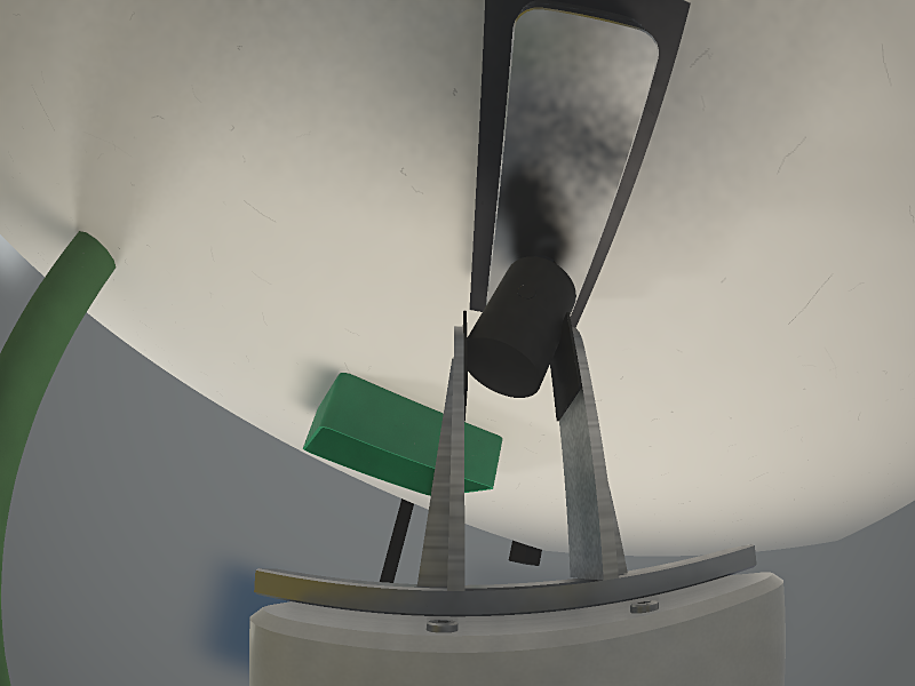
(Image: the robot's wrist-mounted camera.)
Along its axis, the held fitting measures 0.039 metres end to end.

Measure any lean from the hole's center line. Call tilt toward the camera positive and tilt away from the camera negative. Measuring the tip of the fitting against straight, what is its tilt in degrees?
-3°
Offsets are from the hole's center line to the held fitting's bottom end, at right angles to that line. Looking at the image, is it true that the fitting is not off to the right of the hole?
No
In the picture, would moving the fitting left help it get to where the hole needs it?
Yes
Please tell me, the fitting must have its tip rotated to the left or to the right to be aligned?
To the left.
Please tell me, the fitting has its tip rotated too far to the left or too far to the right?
Too far to the right.
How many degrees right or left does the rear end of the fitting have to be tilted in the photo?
14° right.
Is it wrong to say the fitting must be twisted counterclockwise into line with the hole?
Yes
